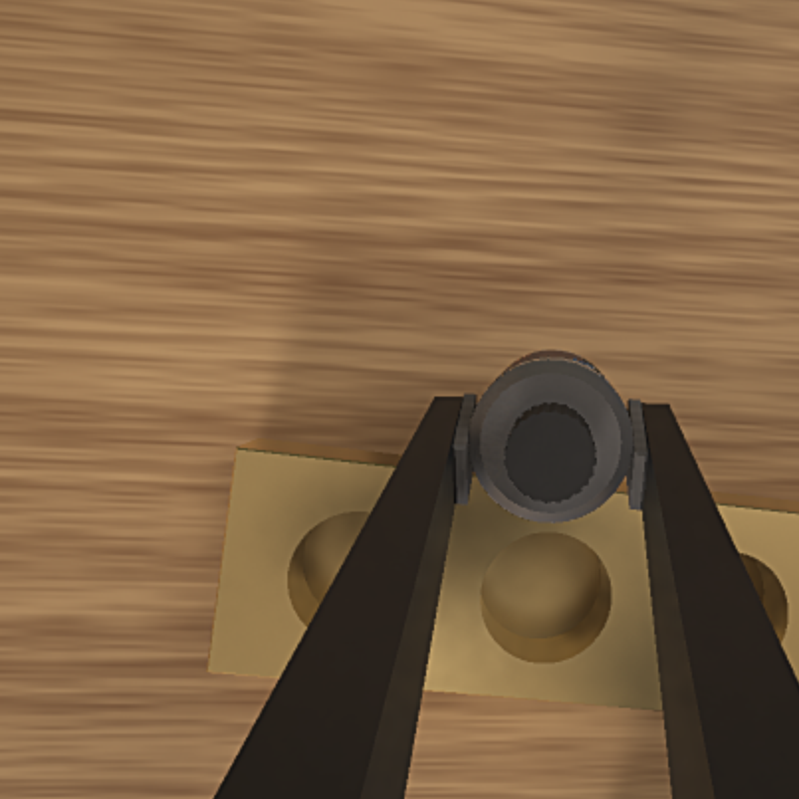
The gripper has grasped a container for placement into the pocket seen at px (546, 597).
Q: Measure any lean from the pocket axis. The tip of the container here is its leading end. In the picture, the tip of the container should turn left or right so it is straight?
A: left
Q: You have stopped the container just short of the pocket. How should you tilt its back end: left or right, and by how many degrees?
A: Right, 5.7°
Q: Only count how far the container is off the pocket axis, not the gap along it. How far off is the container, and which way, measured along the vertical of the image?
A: 39.6 mm toward the top
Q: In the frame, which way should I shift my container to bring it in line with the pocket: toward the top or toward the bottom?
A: bottom
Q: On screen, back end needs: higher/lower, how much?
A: Higher, 2.4°
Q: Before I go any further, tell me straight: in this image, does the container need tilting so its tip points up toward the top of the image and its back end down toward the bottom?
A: No
